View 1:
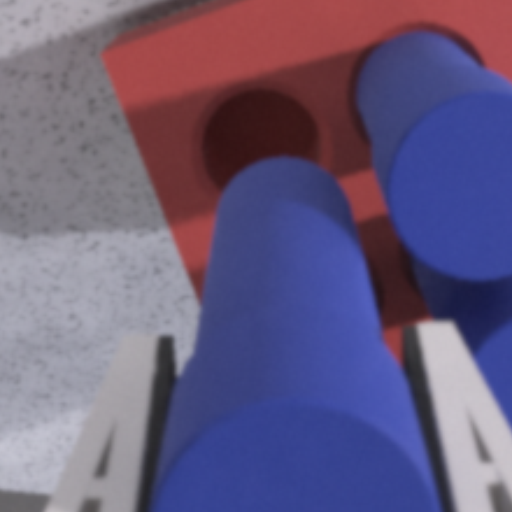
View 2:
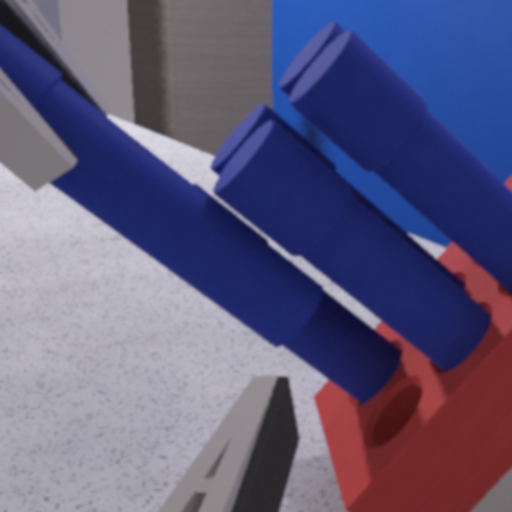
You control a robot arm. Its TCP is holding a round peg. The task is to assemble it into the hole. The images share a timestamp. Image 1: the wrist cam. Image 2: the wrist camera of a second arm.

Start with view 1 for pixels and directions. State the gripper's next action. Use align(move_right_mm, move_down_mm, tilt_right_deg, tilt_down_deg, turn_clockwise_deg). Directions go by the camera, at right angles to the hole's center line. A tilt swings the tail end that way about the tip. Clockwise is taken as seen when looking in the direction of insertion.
align(-3.9, -4.3, 0, 0, 0)
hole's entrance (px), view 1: (261, 151)
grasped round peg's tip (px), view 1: (284, 226)
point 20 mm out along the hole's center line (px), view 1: (260, 172)
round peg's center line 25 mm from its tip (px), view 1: (285, 267)
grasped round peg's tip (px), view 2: (297, 315)
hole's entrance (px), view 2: (392, 411)
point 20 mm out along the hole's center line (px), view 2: (343, 374)
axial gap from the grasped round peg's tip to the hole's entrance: 41.4 mm
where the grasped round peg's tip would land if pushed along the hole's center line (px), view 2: (403, 395)
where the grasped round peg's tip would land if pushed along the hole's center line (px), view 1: (282, 174)
